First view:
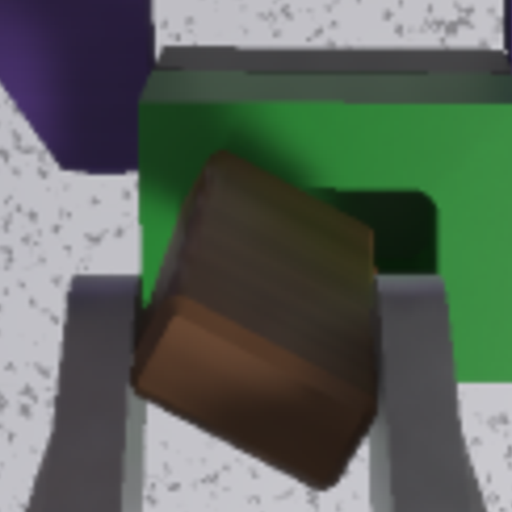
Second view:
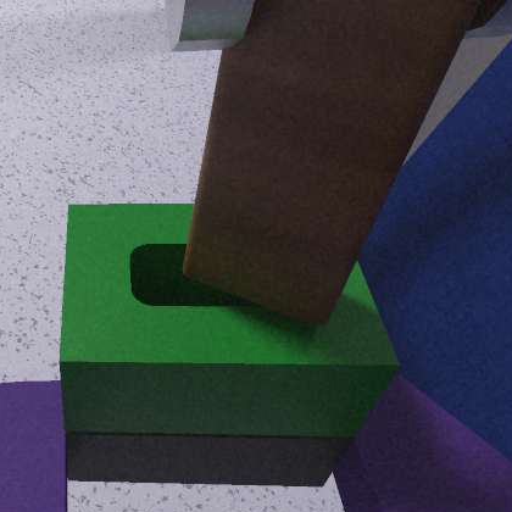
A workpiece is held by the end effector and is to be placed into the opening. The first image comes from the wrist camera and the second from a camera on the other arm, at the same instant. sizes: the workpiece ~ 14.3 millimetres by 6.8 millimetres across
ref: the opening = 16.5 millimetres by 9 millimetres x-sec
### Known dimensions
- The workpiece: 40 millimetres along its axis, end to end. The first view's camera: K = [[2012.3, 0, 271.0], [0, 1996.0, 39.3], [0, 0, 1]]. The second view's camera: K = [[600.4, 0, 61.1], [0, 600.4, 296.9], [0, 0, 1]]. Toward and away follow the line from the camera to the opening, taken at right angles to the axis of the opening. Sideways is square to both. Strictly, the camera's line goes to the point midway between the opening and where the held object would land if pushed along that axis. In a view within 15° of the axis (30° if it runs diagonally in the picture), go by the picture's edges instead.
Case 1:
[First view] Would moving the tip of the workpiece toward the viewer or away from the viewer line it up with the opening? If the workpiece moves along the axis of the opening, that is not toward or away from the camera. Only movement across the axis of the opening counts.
away

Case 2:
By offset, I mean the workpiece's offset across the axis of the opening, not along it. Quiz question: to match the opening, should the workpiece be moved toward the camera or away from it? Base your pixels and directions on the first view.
Away from it

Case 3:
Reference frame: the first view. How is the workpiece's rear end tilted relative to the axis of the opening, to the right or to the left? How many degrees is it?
left, 1°

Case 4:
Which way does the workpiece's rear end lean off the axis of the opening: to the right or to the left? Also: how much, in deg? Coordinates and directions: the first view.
left, 1°

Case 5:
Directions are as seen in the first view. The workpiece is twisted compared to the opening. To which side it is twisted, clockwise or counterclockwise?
Clockwise

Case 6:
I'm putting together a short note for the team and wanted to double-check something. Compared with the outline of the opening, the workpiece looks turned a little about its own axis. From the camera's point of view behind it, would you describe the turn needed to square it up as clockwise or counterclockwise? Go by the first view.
Counterclockwise

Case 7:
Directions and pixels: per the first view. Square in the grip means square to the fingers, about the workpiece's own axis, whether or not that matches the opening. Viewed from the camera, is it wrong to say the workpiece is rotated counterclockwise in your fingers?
Yes

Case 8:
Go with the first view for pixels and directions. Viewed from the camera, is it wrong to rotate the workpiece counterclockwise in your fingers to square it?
No

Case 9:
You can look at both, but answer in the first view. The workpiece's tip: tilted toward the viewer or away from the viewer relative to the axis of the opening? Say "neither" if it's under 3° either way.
neither

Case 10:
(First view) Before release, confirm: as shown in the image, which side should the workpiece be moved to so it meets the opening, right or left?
Right
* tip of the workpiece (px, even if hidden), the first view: (277, 222)
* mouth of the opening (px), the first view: (332, 243)
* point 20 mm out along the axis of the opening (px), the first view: (334, 323)
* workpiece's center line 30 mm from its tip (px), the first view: (257, 346)
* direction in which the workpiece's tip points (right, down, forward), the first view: [0.04, -0.17, 0.98]
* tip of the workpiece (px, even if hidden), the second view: (257, 284)
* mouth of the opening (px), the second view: (211, 273)
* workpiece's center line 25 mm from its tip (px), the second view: (338, 33)
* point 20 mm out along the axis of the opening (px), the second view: (248, 92)
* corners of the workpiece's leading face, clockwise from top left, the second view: (207, 248), (328, 291), (314, 325), (189, 277)
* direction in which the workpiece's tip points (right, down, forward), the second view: [0.02, 0.67, 0.74]
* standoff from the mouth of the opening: 0.2 mm
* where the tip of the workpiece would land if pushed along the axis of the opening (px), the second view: (257, 286)
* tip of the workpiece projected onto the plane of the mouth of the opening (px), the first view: (277, 221)
